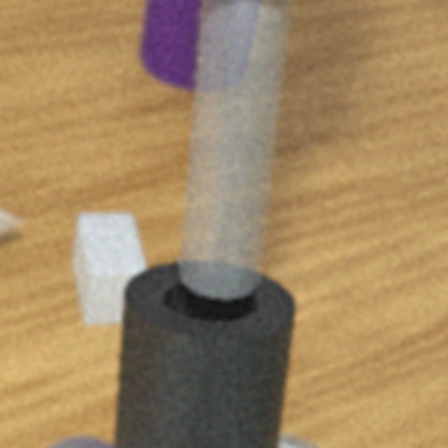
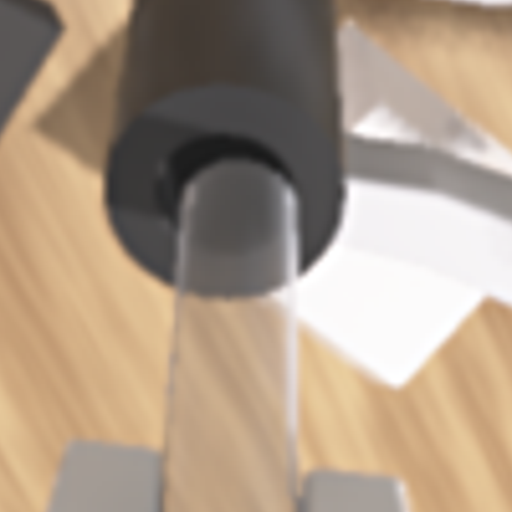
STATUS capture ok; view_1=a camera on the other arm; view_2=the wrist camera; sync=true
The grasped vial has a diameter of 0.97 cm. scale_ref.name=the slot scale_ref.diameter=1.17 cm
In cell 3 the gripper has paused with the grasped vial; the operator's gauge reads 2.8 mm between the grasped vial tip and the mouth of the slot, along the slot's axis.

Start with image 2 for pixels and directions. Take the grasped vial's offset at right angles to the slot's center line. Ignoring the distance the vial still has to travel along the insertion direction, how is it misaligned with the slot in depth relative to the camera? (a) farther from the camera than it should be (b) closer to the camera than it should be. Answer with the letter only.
b
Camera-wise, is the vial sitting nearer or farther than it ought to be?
nearer
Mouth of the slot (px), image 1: (209, 297)
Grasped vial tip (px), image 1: (218, 282)
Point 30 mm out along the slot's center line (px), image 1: (232, 64)
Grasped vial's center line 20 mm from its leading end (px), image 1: (234, 127)
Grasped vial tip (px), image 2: (239, 204)
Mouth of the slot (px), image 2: (224, 195)
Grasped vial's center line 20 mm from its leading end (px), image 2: (234, 332)
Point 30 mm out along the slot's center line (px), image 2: (214, 391)
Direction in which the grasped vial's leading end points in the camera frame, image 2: [0.07, -0.36, 0.93]
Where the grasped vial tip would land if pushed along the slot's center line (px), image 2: (239, 189)
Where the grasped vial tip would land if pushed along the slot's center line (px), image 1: (216, 302)
